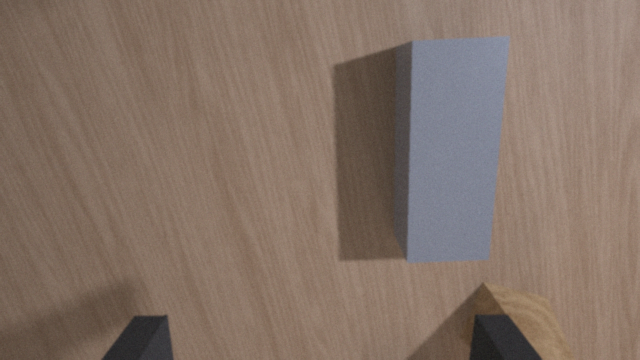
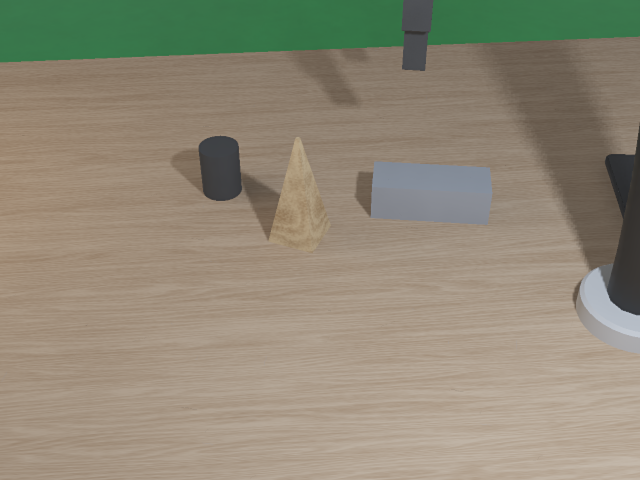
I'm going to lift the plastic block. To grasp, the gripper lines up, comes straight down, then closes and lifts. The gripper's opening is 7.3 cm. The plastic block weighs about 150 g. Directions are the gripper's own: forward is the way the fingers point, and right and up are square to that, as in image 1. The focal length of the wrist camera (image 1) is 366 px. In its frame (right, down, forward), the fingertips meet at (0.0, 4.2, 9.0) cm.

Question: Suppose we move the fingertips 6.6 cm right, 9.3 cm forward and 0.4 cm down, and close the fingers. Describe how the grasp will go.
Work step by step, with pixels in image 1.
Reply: Open fingertips: (379, 218) and (528, 218)
Their height above the table: 4.1 cm
Way in: clear.
Between the pads: nothing. They close 0.5 cm short of it.
Answer: The fingers miss it, and close on air.
